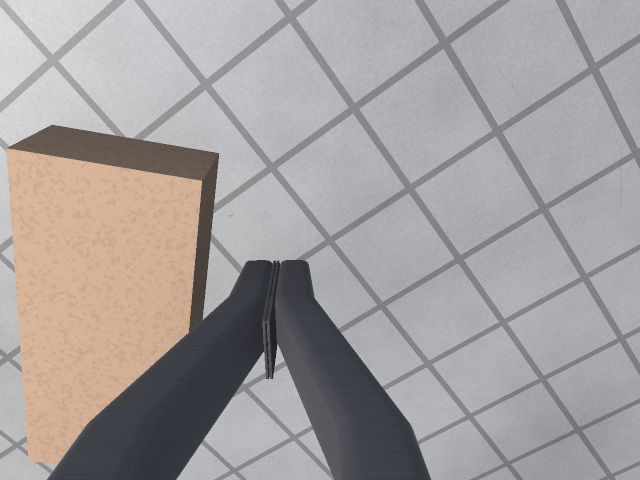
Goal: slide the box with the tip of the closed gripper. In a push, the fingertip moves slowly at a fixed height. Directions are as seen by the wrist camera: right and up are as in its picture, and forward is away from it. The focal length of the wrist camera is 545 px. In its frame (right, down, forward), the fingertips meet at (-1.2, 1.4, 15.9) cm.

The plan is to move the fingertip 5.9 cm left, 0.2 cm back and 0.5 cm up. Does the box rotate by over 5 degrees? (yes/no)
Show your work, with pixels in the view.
The push goes from (277, 286) to (72, 270).
In the view, it goes mostly left.
The center of mass is at (118, 315). Projected to the push's height, it's at (122, 308).
The push's line passes above the center of mass.
Pushing left, above the center of mass, turns it counterclockwise.
Answer: yes
